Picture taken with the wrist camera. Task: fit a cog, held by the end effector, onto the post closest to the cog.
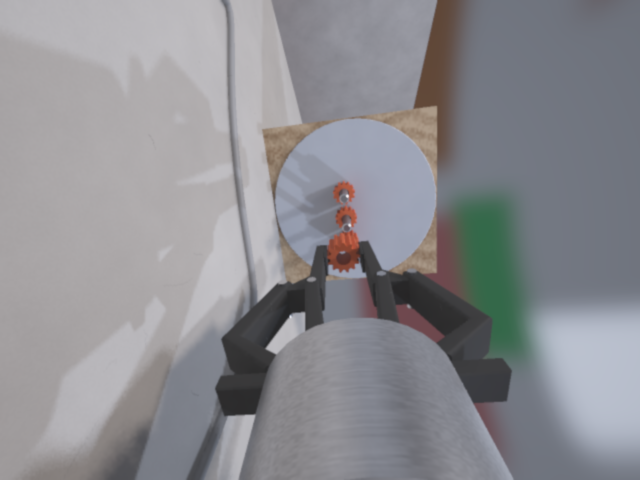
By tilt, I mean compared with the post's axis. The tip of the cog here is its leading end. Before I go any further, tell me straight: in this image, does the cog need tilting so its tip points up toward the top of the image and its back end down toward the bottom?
No
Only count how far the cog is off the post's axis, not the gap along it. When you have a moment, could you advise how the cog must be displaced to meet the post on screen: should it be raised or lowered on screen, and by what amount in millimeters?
Raised, 3.1 mm
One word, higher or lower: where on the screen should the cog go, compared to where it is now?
higher
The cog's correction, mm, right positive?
3.8 mm
